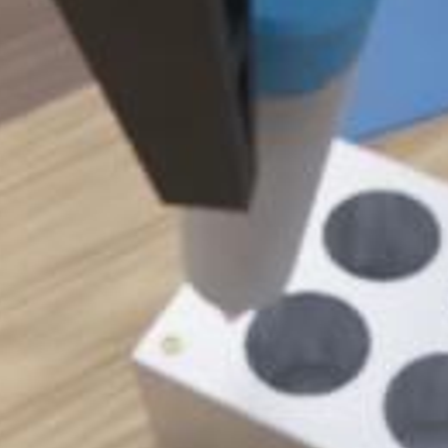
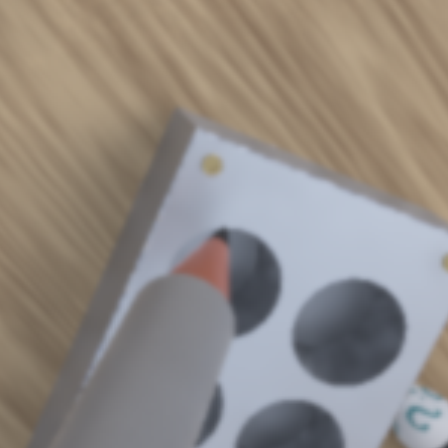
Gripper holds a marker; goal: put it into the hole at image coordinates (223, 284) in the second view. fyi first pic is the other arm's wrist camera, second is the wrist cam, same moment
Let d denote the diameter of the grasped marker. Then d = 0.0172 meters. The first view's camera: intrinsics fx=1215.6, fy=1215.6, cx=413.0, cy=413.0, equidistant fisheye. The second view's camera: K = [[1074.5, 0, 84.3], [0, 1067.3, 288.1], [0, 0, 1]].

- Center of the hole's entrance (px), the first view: (307, 342)
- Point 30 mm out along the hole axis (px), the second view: (252, 334)
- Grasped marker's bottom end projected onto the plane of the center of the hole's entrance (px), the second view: (217, 221)
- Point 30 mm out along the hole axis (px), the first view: (302, 238)
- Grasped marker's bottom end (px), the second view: (223, 231)
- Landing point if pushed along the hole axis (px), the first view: (234, 344)
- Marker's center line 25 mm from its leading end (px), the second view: (197, 287)
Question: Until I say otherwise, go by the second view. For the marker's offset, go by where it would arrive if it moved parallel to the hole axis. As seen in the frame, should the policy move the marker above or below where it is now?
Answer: Below
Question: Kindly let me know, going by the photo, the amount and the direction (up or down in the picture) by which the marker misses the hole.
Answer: Up, 13 mm
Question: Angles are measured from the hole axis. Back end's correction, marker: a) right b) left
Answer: a
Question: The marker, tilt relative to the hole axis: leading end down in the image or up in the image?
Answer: Up
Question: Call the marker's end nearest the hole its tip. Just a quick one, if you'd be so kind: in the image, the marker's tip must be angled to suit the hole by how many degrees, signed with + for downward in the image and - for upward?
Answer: +9.5°
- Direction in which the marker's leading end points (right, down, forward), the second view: [0.29, -0.44, 0.85]
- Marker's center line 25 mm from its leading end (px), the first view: (235, 281)
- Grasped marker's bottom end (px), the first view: (230, 320)
